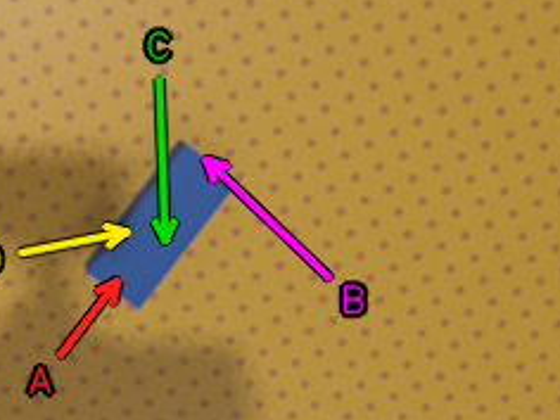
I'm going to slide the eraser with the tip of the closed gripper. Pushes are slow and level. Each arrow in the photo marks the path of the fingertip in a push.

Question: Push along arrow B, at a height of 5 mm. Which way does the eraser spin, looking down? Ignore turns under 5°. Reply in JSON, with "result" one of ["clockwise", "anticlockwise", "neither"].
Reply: {"result": "anticlockwise"}
